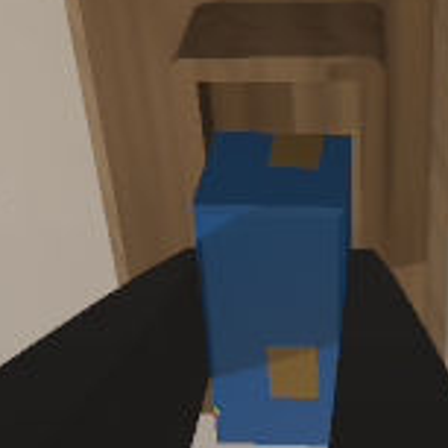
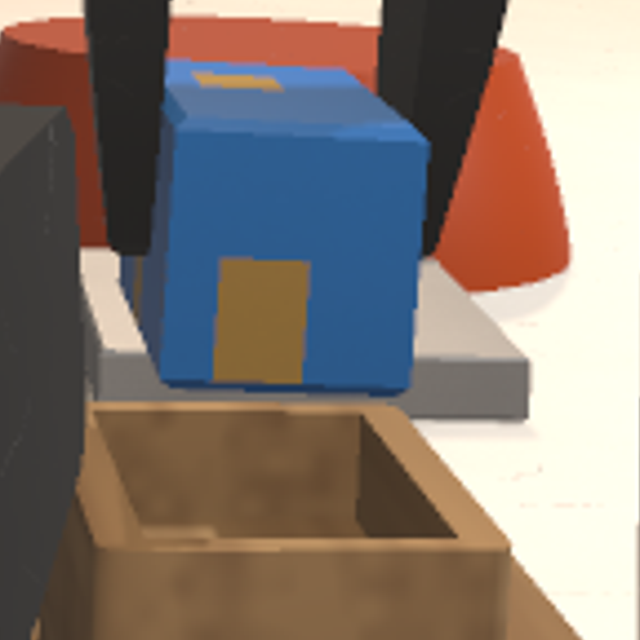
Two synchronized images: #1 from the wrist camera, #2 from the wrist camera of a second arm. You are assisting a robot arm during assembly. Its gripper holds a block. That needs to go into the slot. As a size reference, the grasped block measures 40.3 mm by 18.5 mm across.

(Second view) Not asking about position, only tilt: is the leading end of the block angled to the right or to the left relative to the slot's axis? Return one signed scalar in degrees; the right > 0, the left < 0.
-1.3
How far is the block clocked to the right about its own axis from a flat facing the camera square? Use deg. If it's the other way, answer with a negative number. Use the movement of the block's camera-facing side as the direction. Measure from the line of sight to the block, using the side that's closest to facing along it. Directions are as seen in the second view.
7.1
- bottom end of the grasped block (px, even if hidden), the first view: [289, 251]
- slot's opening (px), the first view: [286, 214]
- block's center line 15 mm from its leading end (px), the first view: [279, 315]
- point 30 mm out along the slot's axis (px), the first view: [270, 337]
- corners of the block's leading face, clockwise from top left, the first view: [222, 134], [345, 137], [346, 353], [240, 350]
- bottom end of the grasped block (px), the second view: [254, 343]
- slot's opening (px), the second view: [262, 469]
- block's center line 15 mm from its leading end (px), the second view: [267, 157]
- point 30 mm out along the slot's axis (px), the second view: [280, 97]
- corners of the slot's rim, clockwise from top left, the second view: [91, 409], [361, 412], [459, 538], [145, 538]
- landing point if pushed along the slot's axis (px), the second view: [248, 469]
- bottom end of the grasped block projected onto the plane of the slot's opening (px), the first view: [293, 214]
